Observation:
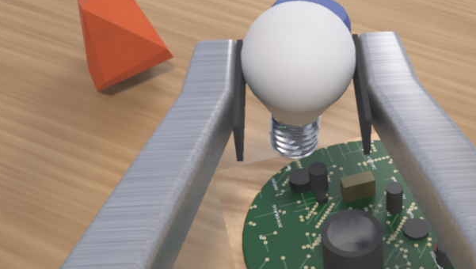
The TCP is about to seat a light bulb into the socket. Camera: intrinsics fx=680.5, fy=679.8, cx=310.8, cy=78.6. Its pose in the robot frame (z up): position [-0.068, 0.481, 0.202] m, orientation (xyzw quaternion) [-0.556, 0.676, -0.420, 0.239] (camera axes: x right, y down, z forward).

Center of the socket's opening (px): (351, 232)
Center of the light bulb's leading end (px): (294, 142)
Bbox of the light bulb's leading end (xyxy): [270, 125, 317, 160]
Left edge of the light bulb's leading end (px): (270, 142)
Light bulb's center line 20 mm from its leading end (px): (297, 81)
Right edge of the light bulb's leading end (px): (317, 142)
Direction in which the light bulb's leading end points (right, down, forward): [-0.05, 0.75, 0.66]
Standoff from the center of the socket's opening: 36.2 mm
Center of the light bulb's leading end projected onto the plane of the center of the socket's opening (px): (305, 241)
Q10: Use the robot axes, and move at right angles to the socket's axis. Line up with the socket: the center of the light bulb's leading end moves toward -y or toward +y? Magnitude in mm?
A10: 12.8 mm -y
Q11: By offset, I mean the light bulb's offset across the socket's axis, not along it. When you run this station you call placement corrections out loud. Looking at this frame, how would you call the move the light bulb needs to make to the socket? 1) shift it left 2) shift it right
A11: 2
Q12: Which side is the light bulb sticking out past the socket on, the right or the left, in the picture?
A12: left
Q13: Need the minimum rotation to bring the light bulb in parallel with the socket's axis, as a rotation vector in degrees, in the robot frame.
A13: [-5, 7, -2]
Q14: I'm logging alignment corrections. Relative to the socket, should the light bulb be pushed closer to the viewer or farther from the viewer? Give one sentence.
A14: It should be pushed farther from the viewer.
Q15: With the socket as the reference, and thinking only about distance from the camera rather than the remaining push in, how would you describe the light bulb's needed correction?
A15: Further from the camera
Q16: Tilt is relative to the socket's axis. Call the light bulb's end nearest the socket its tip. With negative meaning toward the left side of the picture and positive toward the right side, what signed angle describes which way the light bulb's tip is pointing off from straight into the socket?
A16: -6.8°
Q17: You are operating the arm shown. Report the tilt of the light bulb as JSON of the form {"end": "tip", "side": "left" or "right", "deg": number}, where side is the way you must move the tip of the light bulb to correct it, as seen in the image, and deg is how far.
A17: {"end": "tip", "side": "right", "deg": 6.8}
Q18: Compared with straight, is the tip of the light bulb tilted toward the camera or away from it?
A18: The tip is tilted 6.0° away from the camera.
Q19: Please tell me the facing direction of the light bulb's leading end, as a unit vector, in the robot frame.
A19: [0.13, -0.13, -0.98]
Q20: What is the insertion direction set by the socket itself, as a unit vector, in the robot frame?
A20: [0.00, -0.22, -0.98]
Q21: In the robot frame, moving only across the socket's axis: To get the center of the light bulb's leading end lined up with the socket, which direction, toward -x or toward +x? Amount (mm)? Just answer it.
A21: 1.0 mm -x
